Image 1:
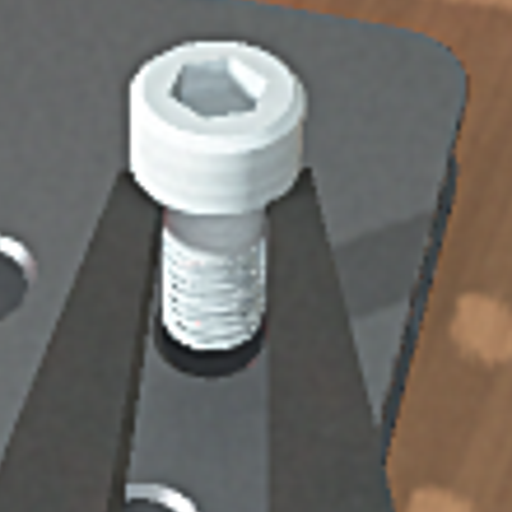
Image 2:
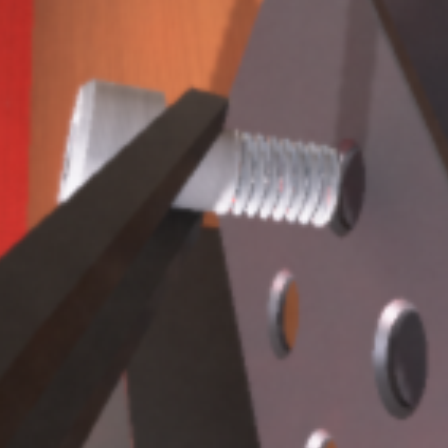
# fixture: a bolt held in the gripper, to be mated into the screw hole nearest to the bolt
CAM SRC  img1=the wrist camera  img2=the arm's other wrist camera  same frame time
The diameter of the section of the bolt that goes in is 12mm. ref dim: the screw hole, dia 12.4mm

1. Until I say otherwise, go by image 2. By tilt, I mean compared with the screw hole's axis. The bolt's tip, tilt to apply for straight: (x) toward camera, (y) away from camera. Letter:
y
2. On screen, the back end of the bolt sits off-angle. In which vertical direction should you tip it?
Down
